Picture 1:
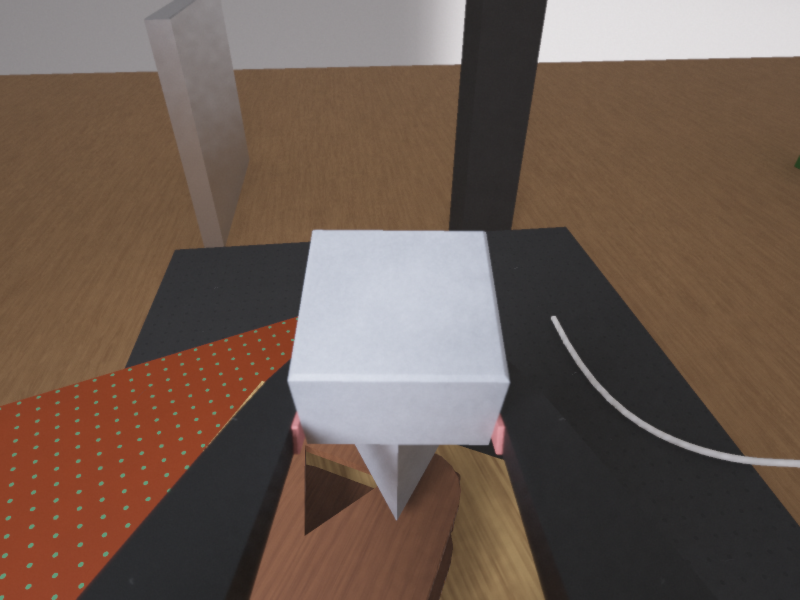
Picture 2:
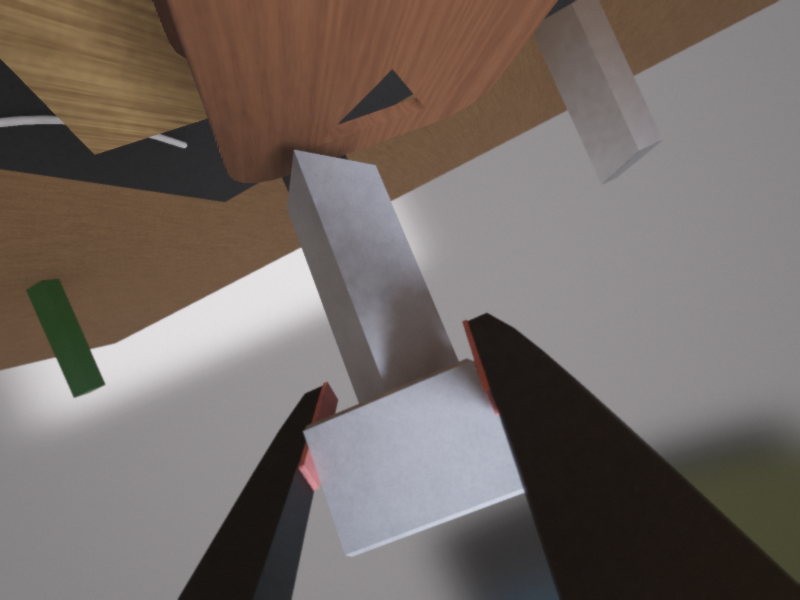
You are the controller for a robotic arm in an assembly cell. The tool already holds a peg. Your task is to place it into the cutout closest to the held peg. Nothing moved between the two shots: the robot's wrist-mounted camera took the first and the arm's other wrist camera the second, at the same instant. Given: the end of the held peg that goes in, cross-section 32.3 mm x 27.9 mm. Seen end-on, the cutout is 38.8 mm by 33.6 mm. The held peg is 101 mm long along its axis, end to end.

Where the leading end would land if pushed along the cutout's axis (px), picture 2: (306, 147)
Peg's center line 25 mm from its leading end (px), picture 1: (397, 441)
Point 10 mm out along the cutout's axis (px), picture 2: (391, 140)
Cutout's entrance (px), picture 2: (377, 110)
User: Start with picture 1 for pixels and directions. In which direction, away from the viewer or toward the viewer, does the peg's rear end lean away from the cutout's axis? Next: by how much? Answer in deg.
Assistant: Toward, 12°
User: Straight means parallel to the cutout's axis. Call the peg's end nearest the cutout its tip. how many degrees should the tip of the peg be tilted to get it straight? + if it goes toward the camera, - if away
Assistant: +12°
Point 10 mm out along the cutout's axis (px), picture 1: (332, 468)
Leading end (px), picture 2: (318, 174)
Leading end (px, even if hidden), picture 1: (397, 469)
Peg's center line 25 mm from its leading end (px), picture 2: (347, 246)
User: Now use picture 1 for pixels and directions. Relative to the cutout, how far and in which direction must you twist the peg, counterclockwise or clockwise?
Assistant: Twist it 22° clockwise.
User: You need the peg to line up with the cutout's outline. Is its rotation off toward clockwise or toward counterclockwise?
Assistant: It's off toward counterclockwise.
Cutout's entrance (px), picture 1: (334, 483)
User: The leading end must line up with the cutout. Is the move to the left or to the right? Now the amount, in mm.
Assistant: Left, 24.1 mm
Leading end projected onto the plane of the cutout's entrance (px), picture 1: (396, 483)
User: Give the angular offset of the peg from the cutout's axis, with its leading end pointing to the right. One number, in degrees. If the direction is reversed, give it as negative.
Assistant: 1
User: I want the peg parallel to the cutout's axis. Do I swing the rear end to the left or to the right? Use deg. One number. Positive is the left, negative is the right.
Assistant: -1
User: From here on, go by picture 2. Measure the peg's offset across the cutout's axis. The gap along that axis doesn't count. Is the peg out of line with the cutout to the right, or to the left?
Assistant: left
